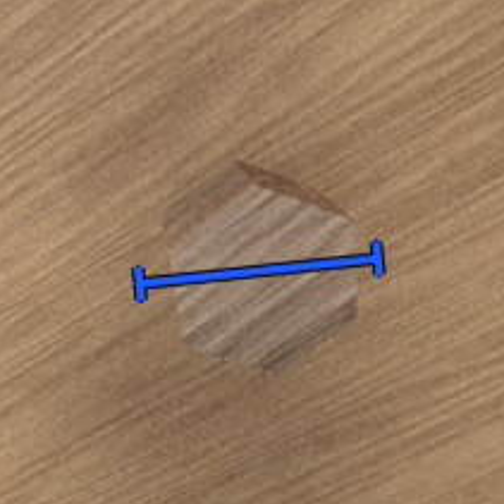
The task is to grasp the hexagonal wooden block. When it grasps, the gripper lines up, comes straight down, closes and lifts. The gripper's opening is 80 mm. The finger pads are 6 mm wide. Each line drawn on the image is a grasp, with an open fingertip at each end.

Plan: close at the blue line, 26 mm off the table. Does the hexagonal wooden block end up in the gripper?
Yes.
